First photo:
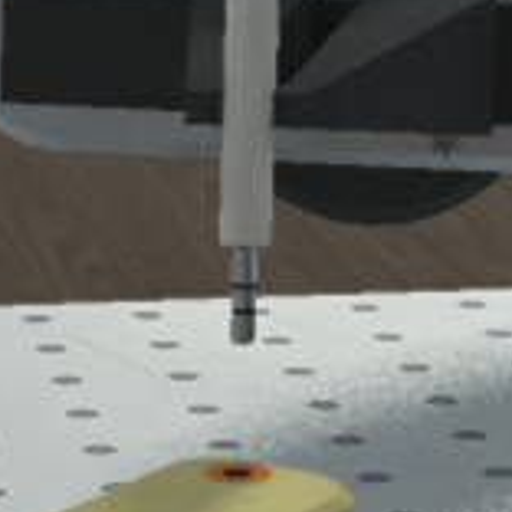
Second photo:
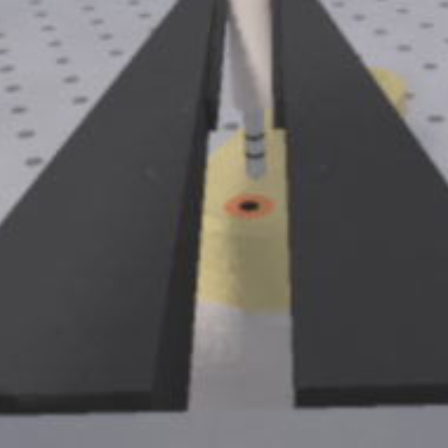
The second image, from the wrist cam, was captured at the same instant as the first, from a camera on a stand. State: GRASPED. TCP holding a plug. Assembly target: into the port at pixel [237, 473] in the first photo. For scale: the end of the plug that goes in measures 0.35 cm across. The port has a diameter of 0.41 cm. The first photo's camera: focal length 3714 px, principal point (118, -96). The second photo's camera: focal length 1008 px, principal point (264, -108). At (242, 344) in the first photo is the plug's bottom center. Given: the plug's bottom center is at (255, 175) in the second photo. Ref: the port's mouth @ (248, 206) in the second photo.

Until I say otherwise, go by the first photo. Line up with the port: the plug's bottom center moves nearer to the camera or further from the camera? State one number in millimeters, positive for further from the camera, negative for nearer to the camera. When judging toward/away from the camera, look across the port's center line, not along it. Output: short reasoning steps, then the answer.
The first photo: bottom at (242, 344), port at (237, 473)
The second photo: bottom at (255, 175), port at (248, 206)
Let g be the gap along the axis, d the offset away from the first photo's camera, and s the offset to the right in the first photo
s ≈ 0.5 mm
In the first photo it looks 17.7 mm out along the axis: 0.95 g + 0.3 d = 17.7
In the second photo it looks 5.0 mm out along the axis: 0.88 g - 0.47 d - 0.06 s = 5.0
Solving: g = 13.8 mm, d = 15.2 mm
=> -15.2
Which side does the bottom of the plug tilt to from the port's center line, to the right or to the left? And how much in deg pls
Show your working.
Bottom at (242, 344)
30 mm back along its center line: (248, 128)
If it were straight, that would be at (244, 132)
The difference has a component of 4.0 px to the right
At about 7.26 px/mm, that's 4.0 / 7.26 = 0.6 mm
Its upper end leans asin(0.6 / 30) = 1° that way, so its bottom points to the left
=> Left, 1 deg
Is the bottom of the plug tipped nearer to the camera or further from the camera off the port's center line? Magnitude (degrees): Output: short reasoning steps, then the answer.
If it were straight, the plug would be seen about 75° from end-on
It's seen about 81° from end-on
Its upper end leans 81 - 75 = 6° further from the camera, so its bottom points nearer to the camera
=> Nearer, 6 deg
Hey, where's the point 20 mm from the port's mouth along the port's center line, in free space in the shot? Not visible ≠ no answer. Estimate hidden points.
(238, 329)
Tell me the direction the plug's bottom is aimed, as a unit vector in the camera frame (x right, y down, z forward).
[-0.03, 1.00, 0.04]
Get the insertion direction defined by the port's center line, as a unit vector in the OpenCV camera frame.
[0.00, 0.99, 0.15]
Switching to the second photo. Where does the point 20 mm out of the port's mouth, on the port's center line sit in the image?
(245, 106)
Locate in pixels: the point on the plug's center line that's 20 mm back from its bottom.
(251, 69)
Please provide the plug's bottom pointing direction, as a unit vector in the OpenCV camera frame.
[0.03, 0.95, 0.30]
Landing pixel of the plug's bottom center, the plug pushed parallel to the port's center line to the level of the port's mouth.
(258, 249)
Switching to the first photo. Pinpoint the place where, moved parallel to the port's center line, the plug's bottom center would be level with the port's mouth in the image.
(241, 440)
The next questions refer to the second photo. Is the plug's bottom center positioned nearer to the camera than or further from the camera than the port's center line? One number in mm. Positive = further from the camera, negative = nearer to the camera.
-15.1
